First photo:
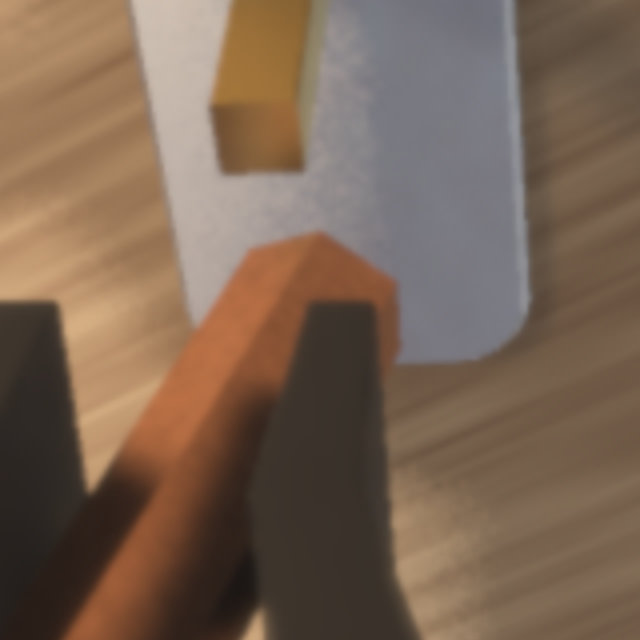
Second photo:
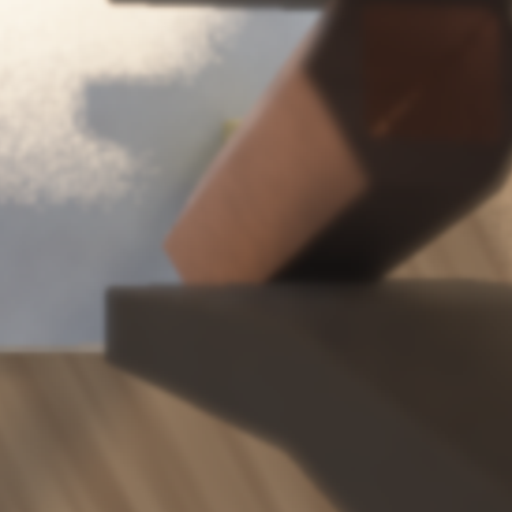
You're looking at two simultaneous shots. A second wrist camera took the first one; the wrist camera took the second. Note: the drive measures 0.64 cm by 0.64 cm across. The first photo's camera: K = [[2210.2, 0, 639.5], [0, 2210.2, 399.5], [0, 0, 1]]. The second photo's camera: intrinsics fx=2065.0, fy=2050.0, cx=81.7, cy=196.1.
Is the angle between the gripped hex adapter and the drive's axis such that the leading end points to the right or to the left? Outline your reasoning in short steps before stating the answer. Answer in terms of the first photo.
Leading end at x=327, y=296
30 mm back along its center line: x=150, y=594
If it were straight, that would be at x=290, y=601
The difference has a component of 140.1 px to the left
At about 16.08 px/mm, that's 140.1 / 16.08 = 8.7 mm
Its rear end leans asin(8.7 / 30) = 17° that way, so its leading end points to the right
So: Right

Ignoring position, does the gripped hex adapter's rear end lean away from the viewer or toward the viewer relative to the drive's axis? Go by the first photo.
Away

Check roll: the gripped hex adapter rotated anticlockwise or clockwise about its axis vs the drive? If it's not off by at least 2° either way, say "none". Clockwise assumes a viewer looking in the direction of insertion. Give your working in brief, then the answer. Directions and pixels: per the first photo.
Across its leading end, its midline runs from x=254, y=280 to x=401, y=313
Matched to the drive, that would run from x=254, y=283 to x=400, y=310
So it's rolled about 3° clockwise
So: Clockwise

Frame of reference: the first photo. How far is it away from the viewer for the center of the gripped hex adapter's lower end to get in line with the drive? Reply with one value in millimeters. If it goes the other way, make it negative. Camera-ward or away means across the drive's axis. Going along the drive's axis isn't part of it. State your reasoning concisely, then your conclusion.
The first photo: leading end at x=327, y=296, drive at x=257, y=139
The second photo: leading end at x=258, y=250, drive at x=371, y=178
Let g be the gap along the axis, d the offset away from the first photo's camera, and s the offset to the right in the first photo
s ≈ 6.5 mm
In the first photo it looks 10.3 mm out along the axis: 0.59 g + 0.81 d - 0.03 s = 10.3
In the second photo it looks -6.4 mm out along the axis: 0.29 g - 0.96 d - 0.03 s = -6.4
Solving: g = 6.3 mm, d = 8.4 mm
So: -8.4

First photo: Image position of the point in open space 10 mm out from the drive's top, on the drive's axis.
x=243, y=224

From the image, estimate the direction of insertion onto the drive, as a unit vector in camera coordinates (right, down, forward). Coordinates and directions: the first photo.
[-0.03, -0.67, 0.74]

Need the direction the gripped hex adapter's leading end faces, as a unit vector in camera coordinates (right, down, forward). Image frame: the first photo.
[0.28, -0.66, 0.70]

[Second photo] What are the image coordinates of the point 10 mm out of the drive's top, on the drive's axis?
x=415, y=186

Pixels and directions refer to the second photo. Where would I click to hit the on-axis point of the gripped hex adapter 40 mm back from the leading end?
x=430, y=74

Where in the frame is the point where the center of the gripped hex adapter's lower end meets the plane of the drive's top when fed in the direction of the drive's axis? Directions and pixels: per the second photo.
x=237, y=241

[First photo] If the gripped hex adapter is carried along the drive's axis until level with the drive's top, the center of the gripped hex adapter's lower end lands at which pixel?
x=333, y=242
